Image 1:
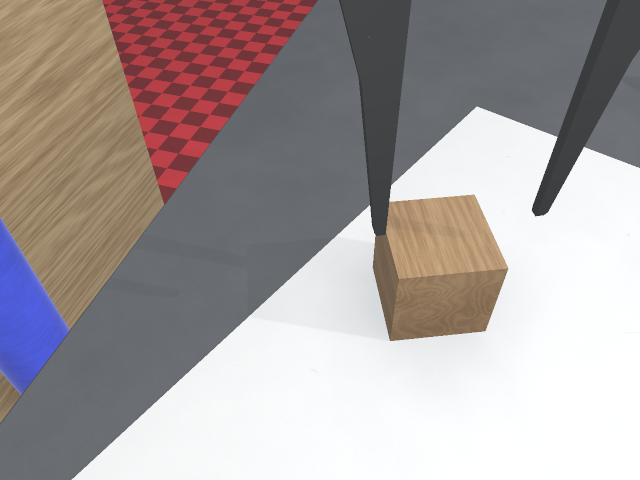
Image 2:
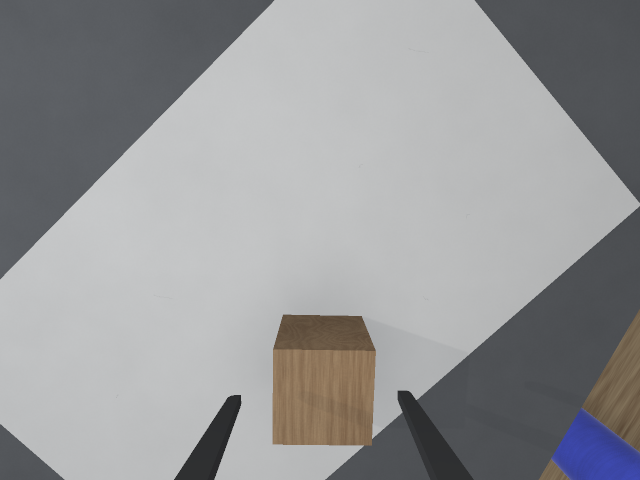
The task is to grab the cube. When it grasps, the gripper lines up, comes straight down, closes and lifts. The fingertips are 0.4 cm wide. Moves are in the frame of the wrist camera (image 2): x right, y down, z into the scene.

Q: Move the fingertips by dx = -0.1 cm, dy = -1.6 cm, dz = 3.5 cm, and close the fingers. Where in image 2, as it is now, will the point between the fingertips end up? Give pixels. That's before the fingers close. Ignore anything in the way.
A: (317, 328)

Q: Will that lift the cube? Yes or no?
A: No
